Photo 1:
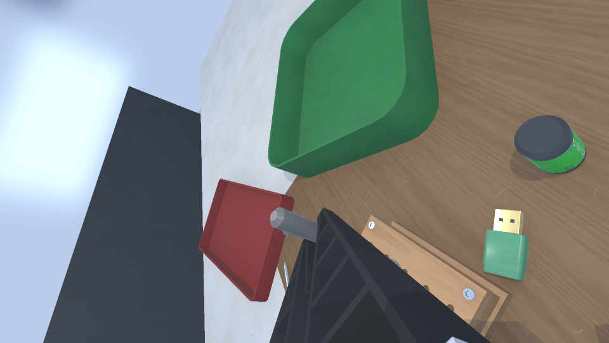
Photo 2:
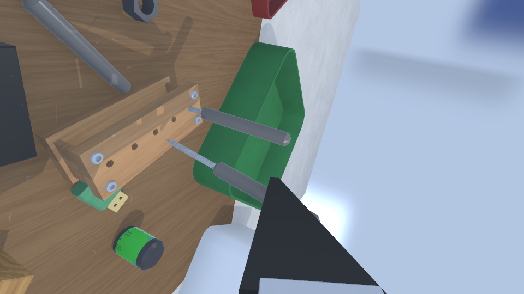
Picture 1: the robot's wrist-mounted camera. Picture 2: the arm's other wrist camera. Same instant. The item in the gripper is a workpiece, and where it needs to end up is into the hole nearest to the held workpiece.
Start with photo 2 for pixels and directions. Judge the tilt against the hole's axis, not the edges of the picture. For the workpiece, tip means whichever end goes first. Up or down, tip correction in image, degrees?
Down 7°
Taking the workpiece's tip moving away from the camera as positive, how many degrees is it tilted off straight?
-4°
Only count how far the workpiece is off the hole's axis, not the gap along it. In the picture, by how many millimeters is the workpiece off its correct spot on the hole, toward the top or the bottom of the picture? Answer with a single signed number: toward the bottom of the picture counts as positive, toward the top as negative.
+1.7 mm
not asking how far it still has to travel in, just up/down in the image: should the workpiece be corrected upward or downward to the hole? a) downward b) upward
b
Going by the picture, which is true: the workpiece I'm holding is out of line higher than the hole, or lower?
lower
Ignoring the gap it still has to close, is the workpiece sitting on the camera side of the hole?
No
